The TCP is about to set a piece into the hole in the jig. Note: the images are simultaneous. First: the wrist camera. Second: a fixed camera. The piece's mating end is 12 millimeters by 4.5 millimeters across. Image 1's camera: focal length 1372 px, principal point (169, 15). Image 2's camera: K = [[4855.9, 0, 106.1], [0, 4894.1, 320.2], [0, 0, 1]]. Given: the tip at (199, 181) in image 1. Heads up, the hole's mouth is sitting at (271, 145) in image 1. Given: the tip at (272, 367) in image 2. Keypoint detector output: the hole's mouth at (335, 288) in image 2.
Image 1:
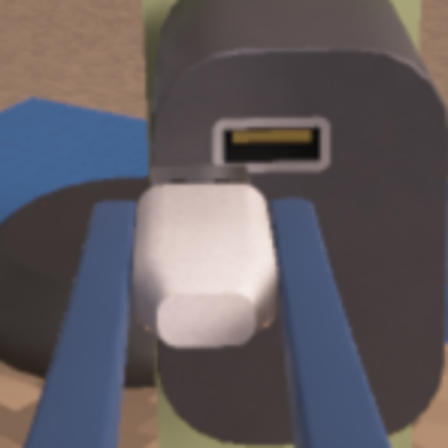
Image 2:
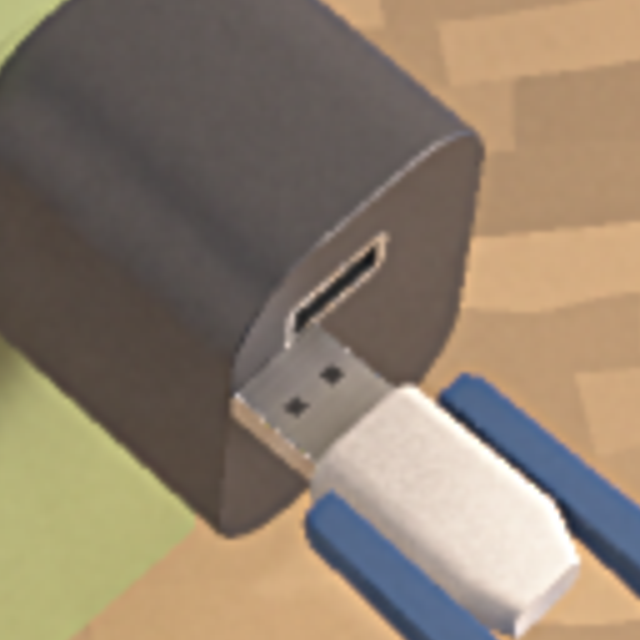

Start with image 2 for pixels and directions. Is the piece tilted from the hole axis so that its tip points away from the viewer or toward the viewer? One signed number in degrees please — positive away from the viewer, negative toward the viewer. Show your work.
If it were straight, the piece would be seen about 72° from end-on
It's seen about 71° from end-on
Its back end leans 72 - 71 = 1° toward the viewer, so its tip points away from the viewer
=> 1
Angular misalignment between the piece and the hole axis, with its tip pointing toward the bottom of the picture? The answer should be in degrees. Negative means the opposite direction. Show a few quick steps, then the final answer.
Tip at (272, 367)
30 mm back along its center line: (490, 552)
If it were straight, that would be at (487, 558)
The difference has a component of 7.6 px toward the top of the picture
At about 10.1 px/mm, that's 7.6 / 10.1 = 0.8 mm
Its back end leans asin(0.8 / 30) = 2° that way, so its tip points toward the bottom of the picture
=> 2
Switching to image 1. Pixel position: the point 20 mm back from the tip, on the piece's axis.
(202, 247)
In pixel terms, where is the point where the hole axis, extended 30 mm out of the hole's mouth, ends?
(287, 250)
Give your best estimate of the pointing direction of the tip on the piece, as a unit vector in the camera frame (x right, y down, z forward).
[0.00, -0.25, 0.97]
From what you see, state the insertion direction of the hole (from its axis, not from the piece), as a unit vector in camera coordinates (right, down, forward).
[0.02, -0.27, 0.96]
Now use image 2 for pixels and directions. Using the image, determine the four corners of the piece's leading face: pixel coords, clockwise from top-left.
(232, 392), (313, 320), (311, 343), (230, 415)
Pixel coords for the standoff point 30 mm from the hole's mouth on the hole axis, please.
(551, 478)
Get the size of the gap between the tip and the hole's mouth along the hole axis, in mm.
0.3
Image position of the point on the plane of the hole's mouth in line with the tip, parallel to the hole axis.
(270, 366)
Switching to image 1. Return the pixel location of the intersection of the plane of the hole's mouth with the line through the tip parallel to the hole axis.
(199, 180)
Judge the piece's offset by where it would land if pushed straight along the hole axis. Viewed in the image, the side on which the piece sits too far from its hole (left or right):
Left
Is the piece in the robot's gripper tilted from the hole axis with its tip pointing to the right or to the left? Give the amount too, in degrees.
1° left
